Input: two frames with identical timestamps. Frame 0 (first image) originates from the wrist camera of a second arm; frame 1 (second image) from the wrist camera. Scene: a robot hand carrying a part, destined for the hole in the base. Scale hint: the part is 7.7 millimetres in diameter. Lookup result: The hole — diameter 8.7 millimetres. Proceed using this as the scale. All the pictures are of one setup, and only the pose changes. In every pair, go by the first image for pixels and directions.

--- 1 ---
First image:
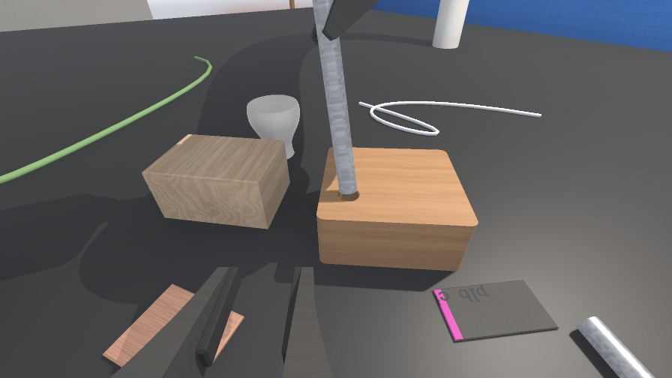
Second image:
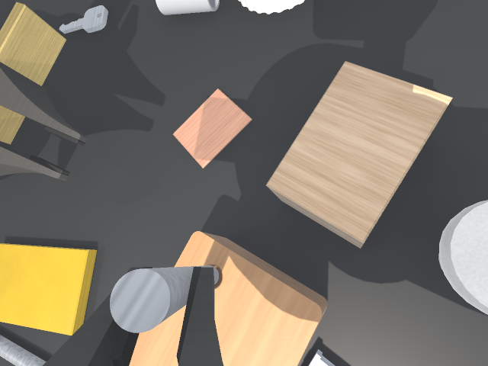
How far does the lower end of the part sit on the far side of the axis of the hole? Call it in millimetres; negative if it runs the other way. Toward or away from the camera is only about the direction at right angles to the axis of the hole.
-0.3
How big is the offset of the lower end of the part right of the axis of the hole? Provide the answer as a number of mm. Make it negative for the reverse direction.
-0.2
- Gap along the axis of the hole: 2.2 mm

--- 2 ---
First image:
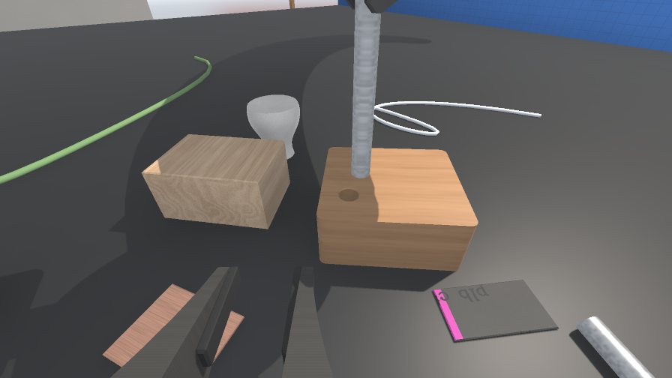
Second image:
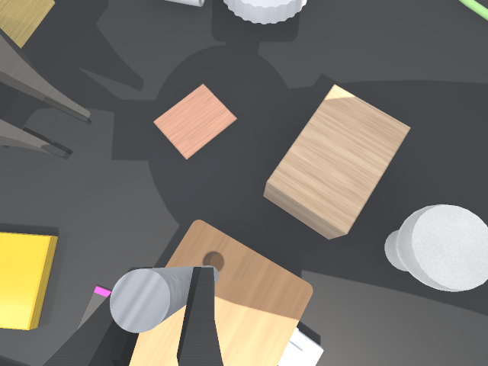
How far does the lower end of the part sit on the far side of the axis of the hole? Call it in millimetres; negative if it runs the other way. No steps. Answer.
2.2
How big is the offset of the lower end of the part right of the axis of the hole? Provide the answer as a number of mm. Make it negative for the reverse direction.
4.7
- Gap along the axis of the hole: 10.1 mm
